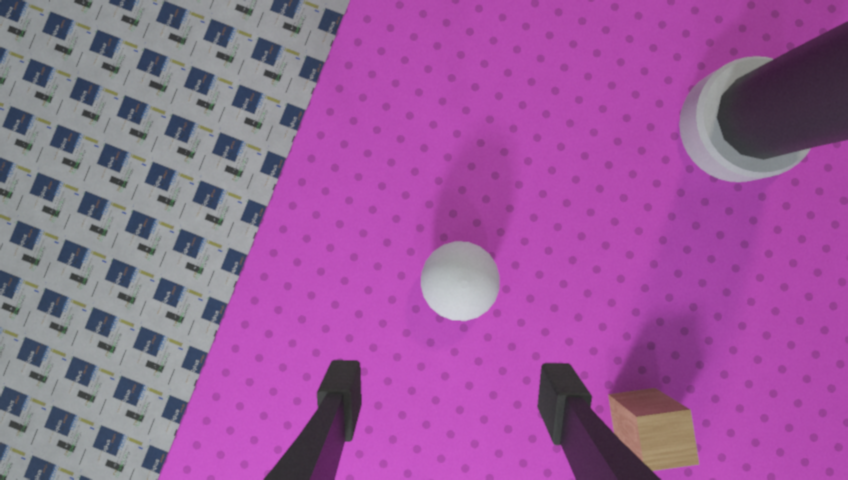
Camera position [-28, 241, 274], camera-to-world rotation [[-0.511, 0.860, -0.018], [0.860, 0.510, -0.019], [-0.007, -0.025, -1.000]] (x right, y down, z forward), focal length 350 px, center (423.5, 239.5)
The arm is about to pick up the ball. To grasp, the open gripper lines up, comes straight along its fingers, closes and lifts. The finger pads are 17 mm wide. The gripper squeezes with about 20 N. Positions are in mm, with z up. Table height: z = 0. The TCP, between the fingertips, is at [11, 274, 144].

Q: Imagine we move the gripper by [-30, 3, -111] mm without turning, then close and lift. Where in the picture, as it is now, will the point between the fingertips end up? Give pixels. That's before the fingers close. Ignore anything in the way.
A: [464, 286]

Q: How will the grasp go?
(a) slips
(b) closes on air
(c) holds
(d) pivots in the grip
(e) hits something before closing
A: c

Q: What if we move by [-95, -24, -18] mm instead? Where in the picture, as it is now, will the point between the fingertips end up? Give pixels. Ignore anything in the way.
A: [511, 145]

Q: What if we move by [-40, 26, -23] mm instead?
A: [545, 315]
